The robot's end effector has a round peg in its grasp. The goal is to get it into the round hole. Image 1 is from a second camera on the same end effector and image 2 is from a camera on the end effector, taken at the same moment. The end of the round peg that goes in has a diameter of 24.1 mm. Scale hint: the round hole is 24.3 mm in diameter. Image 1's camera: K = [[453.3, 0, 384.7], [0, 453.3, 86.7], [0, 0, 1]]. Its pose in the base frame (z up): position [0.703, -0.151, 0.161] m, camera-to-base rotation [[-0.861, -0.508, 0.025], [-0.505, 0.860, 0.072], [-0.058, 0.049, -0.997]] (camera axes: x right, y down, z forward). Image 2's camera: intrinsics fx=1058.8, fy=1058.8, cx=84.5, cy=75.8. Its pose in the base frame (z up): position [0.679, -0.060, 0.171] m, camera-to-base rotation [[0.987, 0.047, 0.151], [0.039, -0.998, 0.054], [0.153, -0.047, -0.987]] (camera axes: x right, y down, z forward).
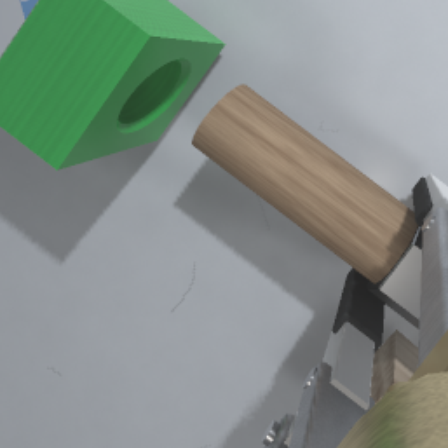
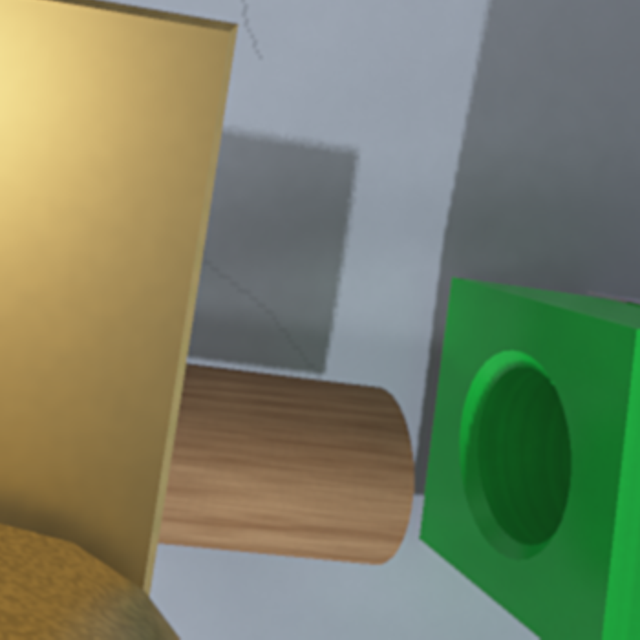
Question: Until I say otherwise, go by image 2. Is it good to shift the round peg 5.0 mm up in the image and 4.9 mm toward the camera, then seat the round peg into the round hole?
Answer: Yes. It's already straight, so go ahead.
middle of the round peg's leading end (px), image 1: (220, 115)
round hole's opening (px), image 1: (156, 95)
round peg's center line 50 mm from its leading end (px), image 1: (349, 212)
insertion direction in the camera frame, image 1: [-0.80, -0.60, 0.02]
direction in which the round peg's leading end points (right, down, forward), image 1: [-0.80, -0.60, 0.02]
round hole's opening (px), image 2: (510, 451)
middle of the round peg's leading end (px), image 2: (374, 473)
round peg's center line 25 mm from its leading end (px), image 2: (207, 454)
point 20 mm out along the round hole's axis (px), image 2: (379, 436)
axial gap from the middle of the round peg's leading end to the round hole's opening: 18.3 mm
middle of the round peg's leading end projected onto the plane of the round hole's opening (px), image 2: (491, 486)
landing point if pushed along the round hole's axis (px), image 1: (173, 79)

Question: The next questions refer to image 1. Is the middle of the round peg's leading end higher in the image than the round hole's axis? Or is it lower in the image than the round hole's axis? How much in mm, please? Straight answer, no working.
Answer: higher, 6.9 mm
